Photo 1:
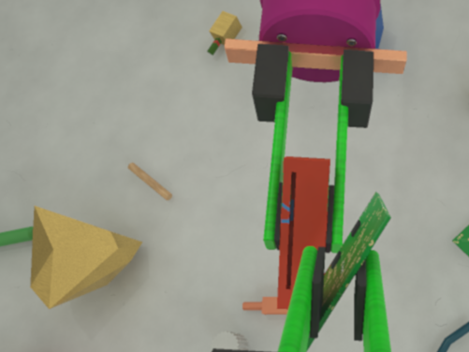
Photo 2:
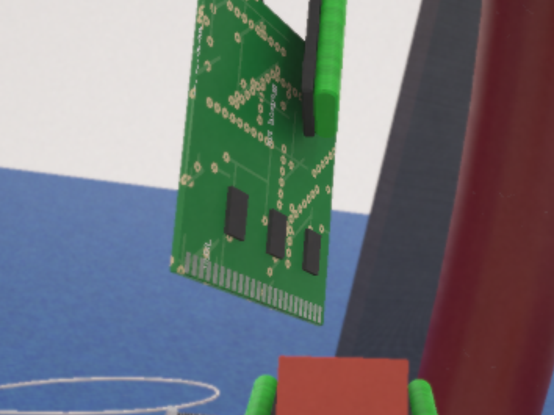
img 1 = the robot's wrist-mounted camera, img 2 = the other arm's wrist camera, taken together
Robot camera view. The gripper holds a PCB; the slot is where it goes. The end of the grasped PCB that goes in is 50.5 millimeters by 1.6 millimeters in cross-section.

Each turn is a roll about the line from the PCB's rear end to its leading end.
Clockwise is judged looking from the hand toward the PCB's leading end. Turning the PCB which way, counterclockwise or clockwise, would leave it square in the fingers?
Counterclockwise
